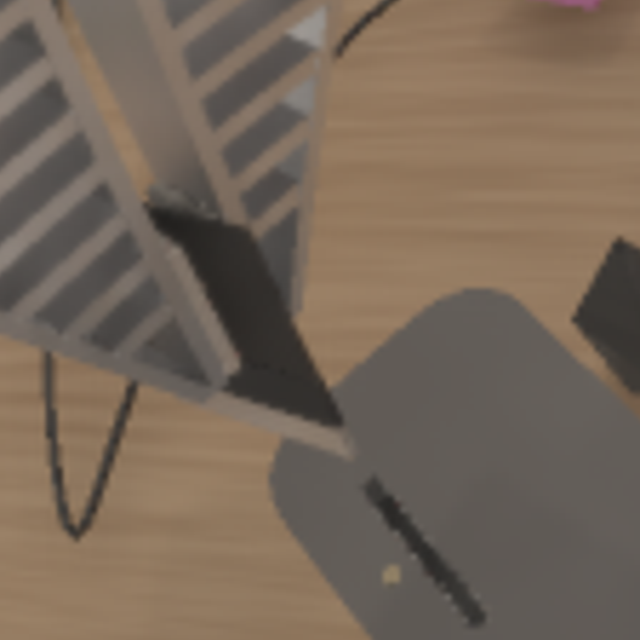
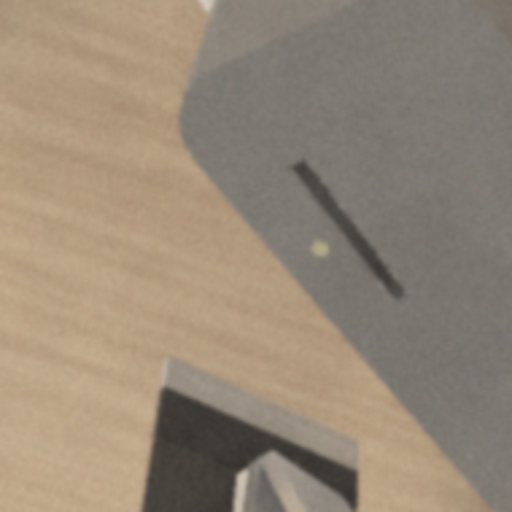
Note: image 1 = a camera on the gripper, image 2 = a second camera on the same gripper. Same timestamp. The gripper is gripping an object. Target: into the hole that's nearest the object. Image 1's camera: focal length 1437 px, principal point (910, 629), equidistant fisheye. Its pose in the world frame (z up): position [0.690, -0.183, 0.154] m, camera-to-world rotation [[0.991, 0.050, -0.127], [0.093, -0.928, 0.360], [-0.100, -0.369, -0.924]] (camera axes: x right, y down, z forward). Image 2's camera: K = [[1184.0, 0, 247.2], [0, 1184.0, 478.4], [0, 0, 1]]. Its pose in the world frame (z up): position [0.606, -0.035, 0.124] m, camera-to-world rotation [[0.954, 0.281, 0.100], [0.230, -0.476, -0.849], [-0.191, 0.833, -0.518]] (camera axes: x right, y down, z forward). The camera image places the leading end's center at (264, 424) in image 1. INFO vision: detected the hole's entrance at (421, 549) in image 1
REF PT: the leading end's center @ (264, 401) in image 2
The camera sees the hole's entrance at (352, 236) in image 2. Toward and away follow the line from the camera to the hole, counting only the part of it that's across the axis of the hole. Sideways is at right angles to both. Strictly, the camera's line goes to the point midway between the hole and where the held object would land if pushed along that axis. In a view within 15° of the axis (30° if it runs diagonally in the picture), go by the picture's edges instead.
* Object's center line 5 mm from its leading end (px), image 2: (261, 440)
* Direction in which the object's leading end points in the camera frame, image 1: [0.00, 0.51, 0.86]
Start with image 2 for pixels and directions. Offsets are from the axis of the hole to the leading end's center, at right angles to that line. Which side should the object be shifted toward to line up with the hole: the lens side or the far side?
the far side
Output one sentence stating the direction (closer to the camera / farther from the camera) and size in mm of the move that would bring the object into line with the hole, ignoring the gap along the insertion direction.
Move it 1 mm farther from the camera.
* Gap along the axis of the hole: 25 mm
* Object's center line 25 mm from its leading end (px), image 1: (158, 223)
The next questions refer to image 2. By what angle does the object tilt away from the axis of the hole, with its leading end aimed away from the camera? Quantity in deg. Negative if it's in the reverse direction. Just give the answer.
8.4
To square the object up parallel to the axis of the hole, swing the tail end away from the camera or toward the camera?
Away
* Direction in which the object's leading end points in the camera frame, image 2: [0.07, -0.77, 0.64]
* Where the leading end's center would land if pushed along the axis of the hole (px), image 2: (306, 217)
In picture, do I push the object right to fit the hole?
Yes
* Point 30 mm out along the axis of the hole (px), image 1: (286, 400)
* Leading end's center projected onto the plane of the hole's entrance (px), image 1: (377, 542)
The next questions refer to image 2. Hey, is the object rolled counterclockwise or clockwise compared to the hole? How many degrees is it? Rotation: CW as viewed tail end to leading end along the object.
Counterclockwise, 26.1°
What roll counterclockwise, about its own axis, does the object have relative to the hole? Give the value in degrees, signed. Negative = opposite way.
26.1
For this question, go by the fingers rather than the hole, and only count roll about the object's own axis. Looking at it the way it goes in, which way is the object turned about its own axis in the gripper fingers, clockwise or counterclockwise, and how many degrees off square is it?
12.7° counterclockwise
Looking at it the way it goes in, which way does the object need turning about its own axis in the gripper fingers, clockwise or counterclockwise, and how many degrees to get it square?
12.7° clockwise
